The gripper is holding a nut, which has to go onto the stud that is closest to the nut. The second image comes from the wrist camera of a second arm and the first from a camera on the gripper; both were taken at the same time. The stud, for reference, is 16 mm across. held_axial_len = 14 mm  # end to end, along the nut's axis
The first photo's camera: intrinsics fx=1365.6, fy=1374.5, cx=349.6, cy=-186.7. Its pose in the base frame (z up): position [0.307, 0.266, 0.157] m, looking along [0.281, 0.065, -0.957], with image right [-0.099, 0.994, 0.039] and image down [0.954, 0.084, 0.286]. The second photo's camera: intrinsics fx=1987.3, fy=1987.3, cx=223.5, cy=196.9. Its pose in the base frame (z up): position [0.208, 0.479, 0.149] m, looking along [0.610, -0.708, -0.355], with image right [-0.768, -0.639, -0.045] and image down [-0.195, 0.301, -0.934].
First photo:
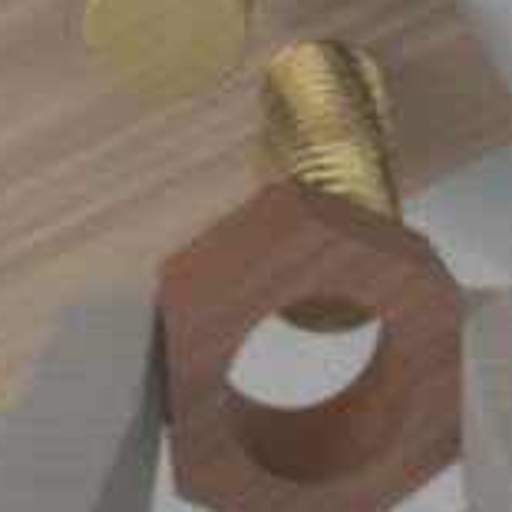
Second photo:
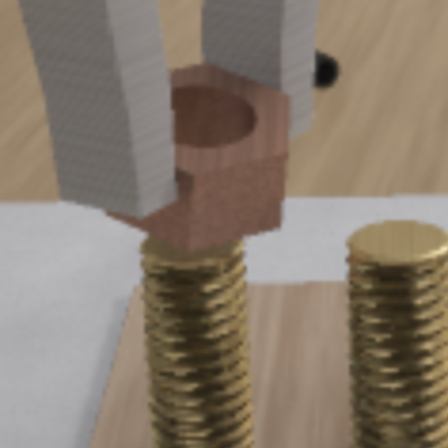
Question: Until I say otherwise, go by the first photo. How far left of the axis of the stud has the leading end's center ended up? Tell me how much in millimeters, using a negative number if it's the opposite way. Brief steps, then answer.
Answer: Leading end at [296, 323], stud at [329, 271]
Gap along the axis ≈ 6.2 mm
Pushed straight on, it lands at [296, 283]
Its miss has a component of 33.8 px left
Scale that way ≈ 10.05 px/mm
Offset = 33.8 / 10.05 = 3.4 mm
So: 3.4

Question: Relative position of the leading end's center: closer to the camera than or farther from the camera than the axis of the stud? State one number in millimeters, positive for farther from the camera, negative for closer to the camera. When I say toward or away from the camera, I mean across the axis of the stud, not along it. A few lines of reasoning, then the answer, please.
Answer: The first photo: leading end at [296, 323], stud at [329, 271]
The second photo: leading end at [196, 193], stud at [191, 241]
Let g be the gap along the axis, d the offset away from the first photo's camera, and s the offset to the right in the first photo
s ≈ -3.4 mm
In the first photo it looks 4.5 mm out along the axis: 0.57 g + 0.82 d + 0.02 s = 4.5
In the second photo it looks 7.0 mm out along the axis: 0.93 g + 0.22 d - 0.31 s = 7.0
Solving: g = 6.1 mm, d = 1.3 mm
So: 1.3

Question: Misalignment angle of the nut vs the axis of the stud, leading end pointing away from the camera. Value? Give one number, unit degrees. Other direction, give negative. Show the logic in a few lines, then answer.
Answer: If it were straight, the nut would be seen about 37° from end-on
It's seen about 25° from end-on
Its tail end leans 37 - 25 = 12° closer to the camera, so its leading end points farther from the camera
So: 12

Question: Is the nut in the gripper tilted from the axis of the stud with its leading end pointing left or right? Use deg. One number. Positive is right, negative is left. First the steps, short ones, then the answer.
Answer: Leading end at [296, 323]
10 mm back along its center line: [313, 371]
If it were straight, that would be at [296, 396]
The difference has a component of 17.6 px right
At about 11.35 px/mm, that's 17.6 / 11.35 = 1.6 mm
Its tail end leans asin(1.6 / 10) = 9° that way, so its leading end points left
So: -9

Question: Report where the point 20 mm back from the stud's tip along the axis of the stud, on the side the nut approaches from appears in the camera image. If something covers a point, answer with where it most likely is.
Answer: [335, 414]

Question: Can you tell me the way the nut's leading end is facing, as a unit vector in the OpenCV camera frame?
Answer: [-0.19, -0.06, 0.98]

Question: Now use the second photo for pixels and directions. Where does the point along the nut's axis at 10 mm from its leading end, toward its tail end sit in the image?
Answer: [199, 137]

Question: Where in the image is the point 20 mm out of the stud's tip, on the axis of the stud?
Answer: [184, 112]

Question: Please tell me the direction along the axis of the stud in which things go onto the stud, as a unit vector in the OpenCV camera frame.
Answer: [0.05, 0.93, 0.36]

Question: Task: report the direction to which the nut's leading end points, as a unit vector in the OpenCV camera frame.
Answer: [-0.06, 0.81, 0.58]

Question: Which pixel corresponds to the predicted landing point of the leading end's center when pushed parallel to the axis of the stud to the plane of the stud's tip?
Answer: [198, 232]

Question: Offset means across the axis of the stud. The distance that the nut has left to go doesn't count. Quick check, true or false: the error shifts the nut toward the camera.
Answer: False

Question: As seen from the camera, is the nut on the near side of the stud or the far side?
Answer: far

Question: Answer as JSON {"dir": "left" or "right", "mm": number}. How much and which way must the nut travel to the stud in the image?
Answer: {"dir": "left", "mm": 1.0}

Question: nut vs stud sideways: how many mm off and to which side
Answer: 1.0 mm, right
